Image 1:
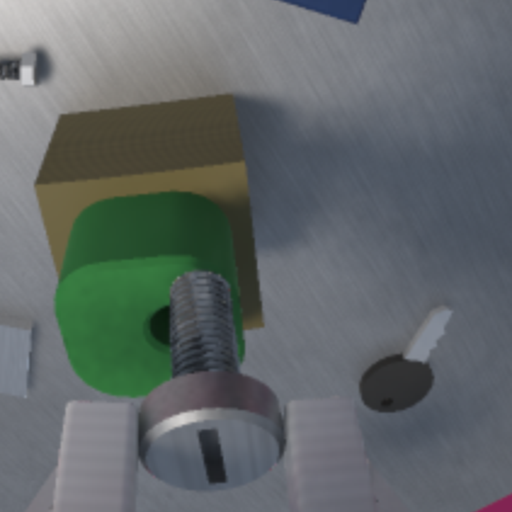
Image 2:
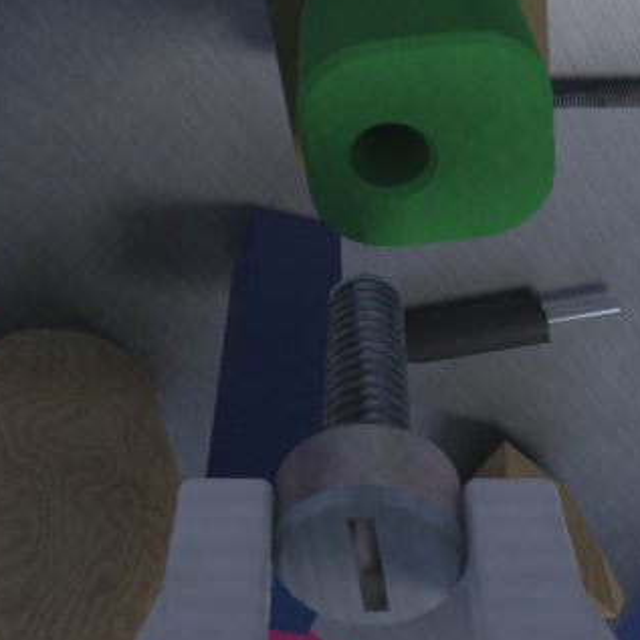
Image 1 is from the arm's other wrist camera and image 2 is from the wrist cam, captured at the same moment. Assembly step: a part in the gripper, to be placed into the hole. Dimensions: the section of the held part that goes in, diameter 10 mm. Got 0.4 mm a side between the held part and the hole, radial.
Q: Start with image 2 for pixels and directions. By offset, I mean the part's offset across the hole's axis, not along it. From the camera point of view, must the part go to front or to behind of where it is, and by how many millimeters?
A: To front, 15.6 mm
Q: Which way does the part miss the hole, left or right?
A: left
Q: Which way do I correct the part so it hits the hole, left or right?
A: right
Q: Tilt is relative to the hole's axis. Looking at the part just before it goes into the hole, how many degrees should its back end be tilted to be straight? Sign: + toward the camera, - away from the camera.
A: -5°
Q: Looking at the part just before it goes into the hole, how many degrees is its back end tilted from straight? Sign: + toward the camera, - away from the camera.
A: +5°
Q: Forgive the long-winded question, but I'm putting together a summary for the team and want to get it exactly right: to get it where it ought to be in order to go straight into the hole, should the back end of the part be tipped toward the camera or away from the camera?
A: Away
